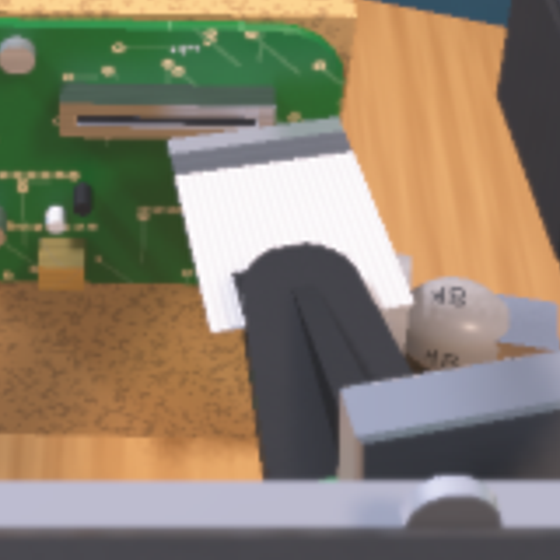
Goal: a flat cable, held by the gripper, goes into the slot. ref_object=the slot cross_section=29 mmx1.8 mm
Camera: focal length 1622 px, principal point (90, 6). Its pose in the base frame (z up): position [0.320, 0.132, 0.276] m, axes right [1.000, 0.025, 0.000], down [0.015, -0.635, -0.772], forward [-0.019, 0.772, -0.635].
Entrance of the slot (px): (166, 122)
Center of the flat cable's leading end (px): (253, 130)
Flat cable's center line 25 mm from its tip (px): (282, 223)
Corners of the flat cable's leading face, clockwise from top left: (170, 139), (335, 117), (335, 120), (170, 142)
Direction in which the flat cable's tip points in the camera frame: [-0.09, -0.48, 0.87]
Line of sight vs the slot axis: 43 degrees
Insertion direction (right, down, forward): [0.02, -0.64, 0.77]
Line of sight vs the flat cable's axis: 35 degrees
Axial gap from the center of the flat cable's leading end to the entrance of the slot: 1.9 mm
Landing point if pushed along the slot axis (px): (252, 121)
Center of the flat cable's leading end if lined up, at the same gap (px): (167, 130)
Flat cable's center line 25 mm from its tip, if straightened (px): (261, 246)

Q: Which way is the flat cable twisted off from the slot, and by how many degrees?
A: Counterclockwise, 5°

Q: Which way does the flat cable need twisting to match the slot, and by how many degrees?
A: Clockwise, 5°

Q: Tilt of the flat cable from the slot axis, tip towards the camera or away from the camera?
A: Away

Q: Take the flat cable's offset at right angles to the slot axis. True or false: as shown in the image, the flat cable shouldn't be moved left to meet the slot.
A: False

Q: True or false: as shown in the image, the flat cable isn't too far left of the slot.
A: True

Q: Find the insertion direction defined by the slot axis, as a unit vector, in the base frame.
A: [0.00, 1.00, 0.00]

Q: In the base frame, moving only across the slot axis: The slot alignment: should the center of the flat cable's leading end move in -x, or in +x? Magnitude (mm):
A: -x, 13.8 mm

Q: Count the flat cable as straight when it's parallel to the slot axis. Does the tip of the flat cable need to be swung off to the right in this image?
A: Yes.

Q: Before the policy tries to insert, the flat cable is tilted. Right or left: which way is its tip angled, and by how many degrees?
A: Left, 7 degrees

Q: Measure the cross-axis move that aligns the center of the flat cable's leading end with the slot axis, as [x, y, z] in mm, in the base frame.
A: [-13.8, 0.0, -0.4]

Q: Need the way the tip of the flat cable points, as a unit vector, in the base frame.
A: [-0.11, 0.98, -0.18]
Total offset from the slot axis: 13.8 mm
